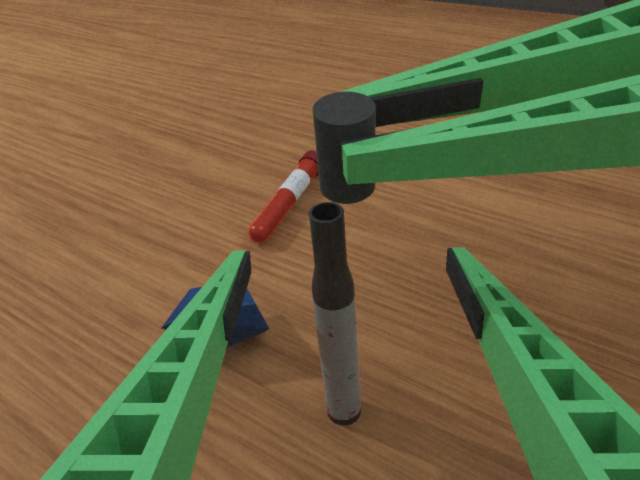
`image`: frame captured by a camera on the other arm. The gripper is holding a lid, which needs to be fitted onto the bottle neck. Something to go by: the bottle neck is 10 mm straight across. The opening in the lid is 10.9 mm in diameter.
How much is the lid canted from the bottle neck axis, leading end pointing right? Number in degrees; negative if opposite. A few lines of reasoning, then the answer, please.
Leading end at (347, 186)
20 mm back along its center line: (344, 123)
If it were straight, that would be at (343, 119)
The difference has a component of 0.4 px right
At about 4.04 px/mm, that's 0.4 / 4.04 = 0.1 mm
Its top leans asin(0.1 / 20) = 0° that way
Answer: 0

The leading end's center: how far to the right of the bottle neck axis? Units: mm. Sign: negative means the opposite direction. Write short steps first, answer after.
Leading end at (347, 186), bottle neck at (326, 211)
Gap along the axis ≈ 7.7 mm
Pushed straight on, it lands at (348, 209)
Its miss has a component of 22.8 px right
Scale that way ≈ 3.55 px/mm
Offset = 22.8 / 3.55 = 6.4 mm
Answer: 6.4

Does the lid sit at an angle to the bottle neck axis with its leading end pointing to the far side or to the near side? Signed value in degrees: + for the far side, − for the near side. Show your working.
If it were straight, the lid would be seen about 56° from end-on
It's seen about 51° from end-on
Its top leans 56 - 51 = 5° to the near side, so its leading end points to the far side
Answer: 5

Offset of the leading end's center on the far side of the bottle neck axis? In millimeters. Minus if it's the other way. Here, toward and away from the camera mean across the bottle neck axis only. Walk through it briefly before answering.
Leading end at (347, 186), bottle neck at (326, 211)
Gap along the axis ≈ 7.7 mm
Pushed straight on, it lands at (348, 209)
Its miss has a component of 1.0 px to the far side
Scale that way ≈ 2.1 px/mm
Offset = 1.0 / 2.1 = 0.5 mm
Answer: 0.5
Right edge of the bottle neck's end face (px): (343, 210)
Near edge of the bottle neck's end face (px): (326, 222)
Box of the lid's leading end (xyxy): [320, 169, 375, 204]
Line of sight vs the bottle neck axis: 54 degrees
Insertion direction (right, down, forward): [0.08, 0.77, 0.63]
